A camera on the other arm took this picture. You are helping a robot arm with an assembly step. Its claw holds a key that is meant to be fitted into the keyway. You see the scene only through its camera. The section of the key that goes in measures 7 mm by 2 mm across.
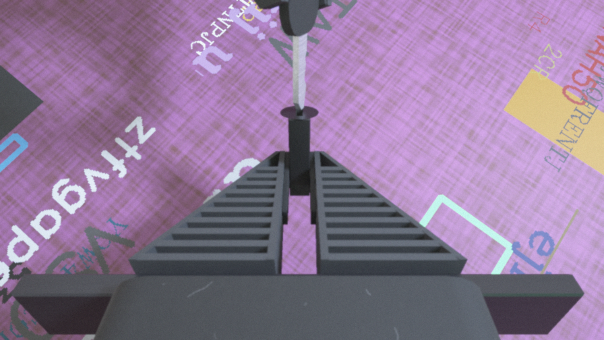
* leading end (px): (299, 108)
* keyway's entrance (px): (299, 112)
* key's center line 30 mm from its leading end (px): (300, 11)
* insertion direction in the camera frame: [0.00, 0.87, 0.50]
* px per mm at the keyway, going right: 3.0
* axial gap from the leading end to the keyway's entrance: 1.0 mm
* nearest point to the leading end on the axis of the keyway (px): (299, 109)
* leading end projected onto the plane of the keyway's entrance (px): (299, 111)
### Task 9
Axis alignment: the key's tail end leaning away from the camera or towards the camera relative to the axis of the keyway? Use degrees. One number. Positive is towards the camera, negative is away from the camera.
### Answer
2
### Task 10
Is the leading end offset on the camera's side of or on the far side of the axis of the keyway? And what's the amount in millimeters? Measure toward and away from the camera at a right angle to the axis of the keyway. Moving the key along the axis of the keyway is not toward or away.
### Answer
far side, 1.2 mm
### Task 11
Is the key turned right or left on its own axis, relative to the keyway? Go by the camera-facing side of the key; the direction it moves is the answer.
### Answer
left
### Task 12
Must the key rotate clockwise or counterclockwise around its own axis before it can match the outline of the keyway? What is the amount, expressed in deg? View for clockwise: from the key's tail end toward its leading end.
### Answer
counterclockwise, 22 degrees
